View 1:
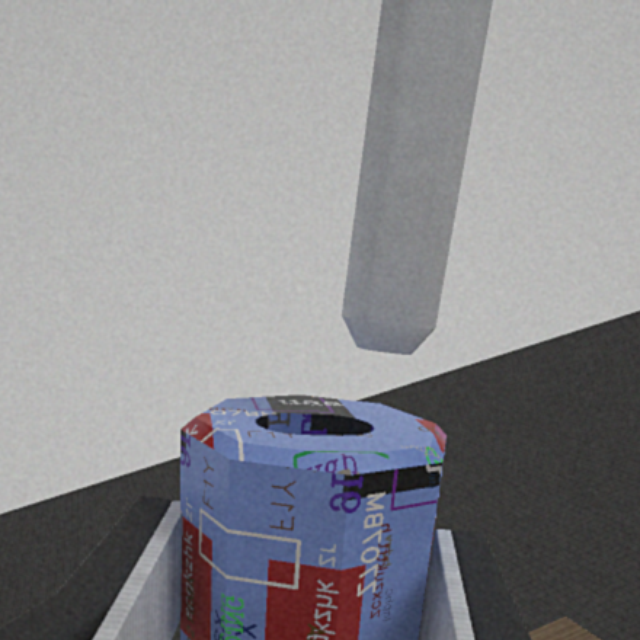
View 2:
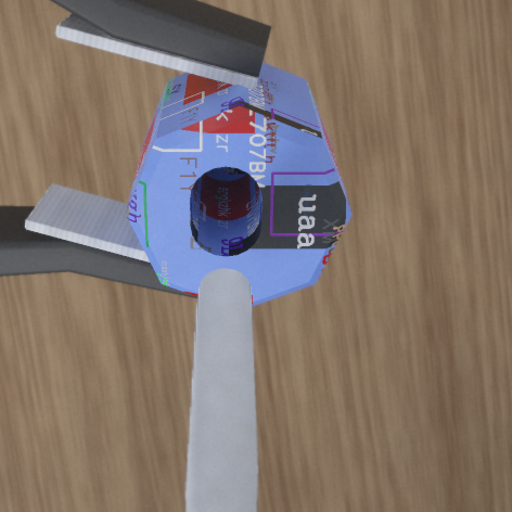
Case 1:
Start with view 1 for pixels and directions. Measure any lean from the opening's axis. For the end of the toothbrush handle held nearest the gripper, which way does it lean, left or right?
right
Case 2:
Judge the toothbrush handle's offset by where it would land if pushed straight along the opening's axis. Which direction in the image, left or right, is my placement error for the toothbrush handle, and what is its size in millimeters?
Right, 9 mm
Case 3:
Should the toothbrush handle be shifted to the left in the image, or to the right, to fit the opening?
It should be shifted to the left.
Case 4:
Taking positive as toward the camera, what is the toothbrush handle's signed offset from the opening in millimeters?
-2 mm
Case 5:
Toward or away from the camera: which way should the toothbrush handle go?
Toward the camera
